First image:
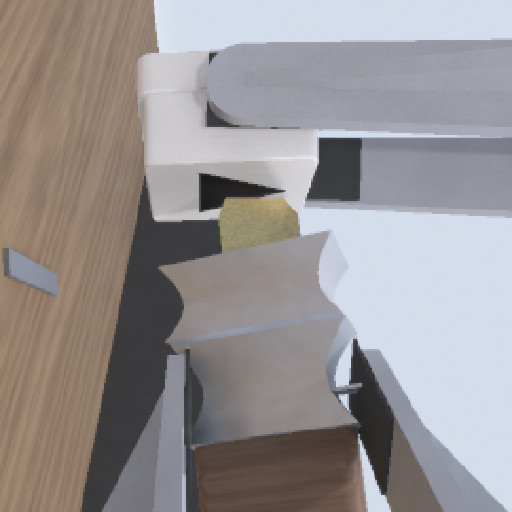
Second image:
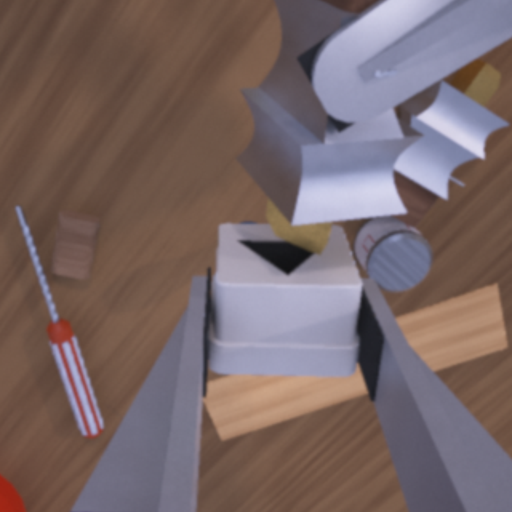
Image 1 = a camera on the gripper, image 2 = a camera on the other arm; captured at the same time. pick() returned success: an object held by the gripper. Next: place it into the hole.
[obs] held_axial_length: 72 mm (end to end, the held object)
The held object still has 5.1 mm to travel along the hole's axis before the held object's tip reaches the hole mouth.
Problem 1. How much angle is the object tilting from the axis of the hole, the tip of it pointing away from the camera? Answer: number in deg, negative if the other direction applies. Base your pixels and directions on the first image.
1
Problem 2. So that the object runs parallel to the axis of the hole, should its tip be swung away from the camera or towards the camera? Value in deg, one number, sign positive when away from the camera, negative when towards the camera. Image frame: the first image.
-1
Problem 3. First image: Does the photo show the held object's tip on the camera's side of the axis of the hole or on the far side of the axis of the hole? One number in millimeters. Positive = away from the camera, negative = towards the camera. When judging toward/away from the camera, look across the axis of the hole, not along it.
-4.6
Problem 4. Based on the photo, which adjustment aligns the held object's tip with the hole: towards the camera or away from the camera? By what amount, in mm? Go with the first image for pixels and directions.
away, 4.6 mm
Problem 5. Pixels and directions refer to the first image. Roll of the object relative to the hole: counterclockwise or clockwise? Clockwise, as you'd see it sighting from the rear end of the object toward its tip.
counterclockwise
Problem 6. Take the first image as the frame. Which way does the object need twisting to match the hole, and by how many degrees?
Clockwise, 18°
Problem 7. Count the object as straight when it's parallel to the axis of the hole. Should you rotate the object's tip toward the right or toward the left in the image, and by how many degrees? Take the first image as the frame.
Toward the right, 4°
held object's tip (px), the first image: (250, 205)
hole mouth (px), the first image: (228, 192)
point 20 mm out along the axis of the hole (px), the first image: (230, 277)
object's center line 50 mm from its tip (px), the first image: (273, 423)
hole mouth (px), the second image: (284, 251)
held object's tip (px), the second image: (307, 240)
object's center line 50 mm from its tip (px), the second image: (337, 13)
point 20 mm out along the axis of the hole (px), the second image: (290, 173)
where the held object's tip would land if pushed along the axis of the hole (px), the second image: (305, 259)
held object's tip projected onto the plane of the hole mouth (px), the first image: (249, 183)
